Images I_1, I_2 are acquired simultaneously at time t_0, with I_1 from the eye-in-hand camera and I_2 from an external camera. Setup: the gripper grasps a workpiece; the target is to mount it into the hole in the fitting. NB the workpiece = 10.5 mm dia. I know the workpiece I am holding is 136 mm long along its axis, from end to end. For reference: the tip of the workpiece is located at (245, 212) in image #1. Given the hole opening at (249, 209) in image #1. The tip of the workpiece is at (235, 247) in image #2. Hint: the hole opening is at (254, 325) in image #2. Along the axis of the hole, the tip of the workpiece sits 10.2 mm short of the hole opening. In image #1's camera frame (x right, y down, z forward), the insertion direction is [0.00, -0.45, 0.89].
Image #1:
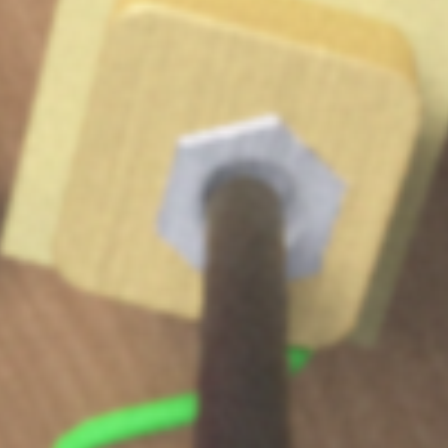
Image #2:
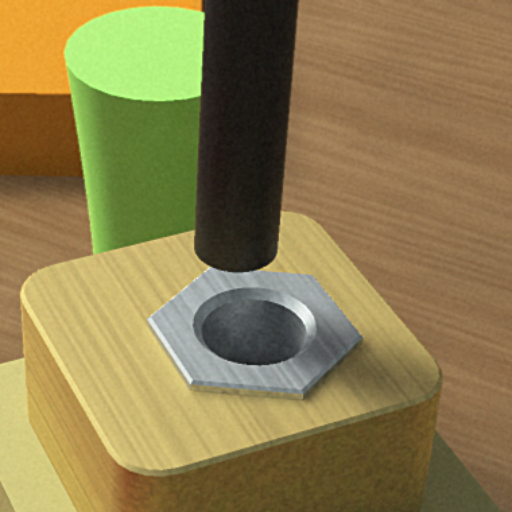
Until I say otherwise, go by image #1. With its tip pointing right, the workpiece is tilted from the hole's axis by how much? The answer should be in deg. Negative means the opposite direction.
-1

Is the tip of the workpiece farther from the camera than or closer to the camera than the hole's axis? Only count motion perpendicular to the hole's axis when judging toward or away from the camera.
closer

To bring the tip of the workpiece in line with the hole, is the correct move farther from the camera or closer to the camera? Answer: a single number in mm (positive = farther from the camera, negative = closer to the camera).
4
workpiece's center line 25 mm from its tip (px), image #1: (244, 292)
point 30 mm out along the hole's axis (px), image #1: (244, 303)
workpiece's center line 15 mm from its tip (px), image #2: (242, 145)
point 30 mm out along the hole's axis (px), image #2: (266, 124)
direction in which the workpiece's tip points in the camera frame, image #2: [-0.01, 0.77, 0.64]
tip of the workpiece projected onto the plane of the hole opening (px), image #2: (232, 311)
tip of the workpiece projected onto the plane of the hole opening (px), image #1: (247, 183)

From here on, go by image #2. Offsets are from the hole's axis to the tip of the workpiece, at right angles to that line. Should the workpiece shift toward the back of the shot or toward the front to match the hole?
Toward the front
